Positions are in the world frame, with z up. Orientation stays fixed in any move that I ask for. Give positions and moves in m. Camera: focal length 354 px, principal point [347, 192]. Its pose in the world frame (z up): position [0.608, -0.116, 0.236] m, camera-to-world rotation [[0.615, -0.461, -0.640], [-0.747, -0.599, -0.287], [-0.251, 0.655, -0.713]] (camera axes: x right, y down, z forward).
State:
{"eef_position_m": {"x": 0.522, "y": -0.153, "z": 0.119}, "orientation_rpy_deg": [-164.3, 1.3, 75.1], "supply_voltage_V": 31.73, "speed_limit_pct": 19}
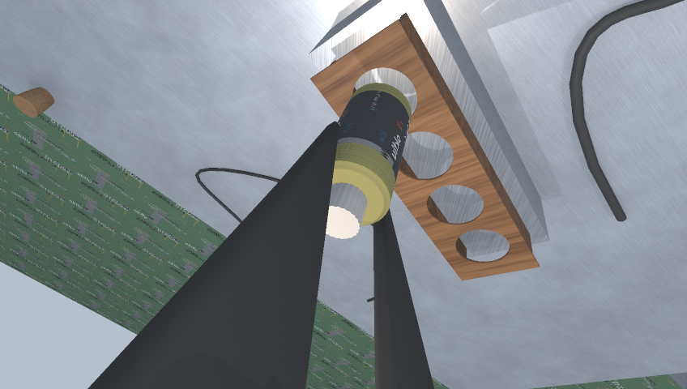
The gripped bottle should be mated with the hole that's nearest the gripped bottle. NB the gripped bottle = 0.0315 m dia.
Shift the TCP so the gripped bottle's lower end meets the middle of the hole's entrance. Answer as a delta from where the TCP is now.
{"x": 0.001, "y": 0.001, "z": -0.010}

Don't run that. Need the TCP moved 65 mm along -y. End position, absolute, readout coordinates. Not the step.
{"x": 0.522, "y": -0.218, "z": 0.119}
